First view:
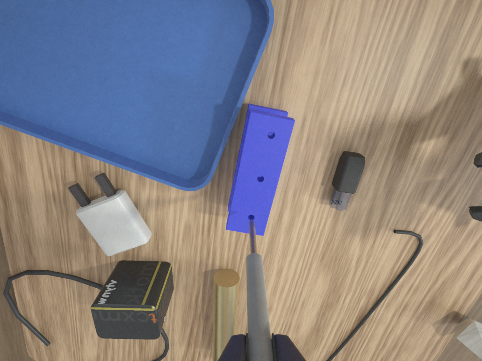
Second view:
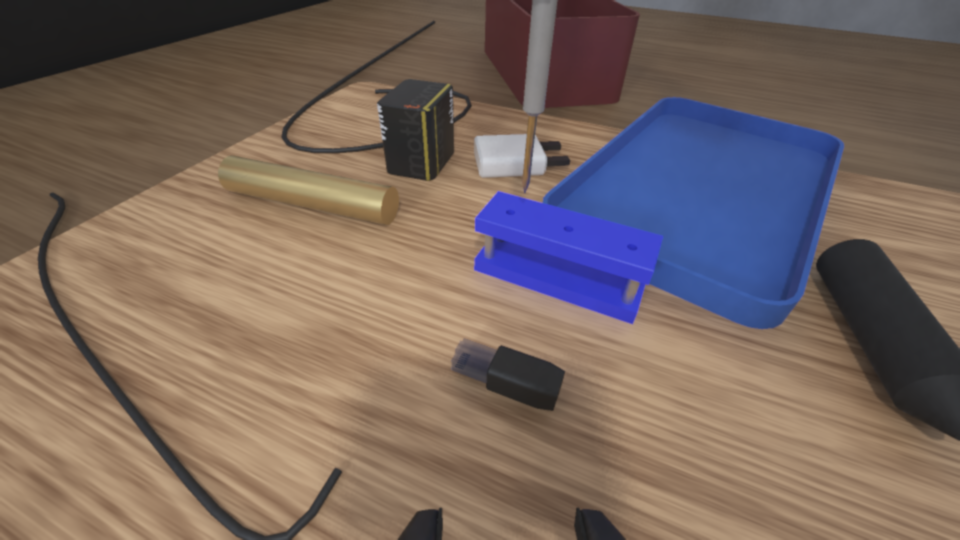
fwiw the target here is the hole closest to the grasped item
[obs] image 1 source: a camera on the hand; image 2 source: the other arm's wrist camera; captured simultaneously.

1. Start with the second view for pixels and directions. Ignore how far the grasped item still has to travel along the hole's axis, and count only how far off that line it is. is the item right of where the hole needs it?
yes
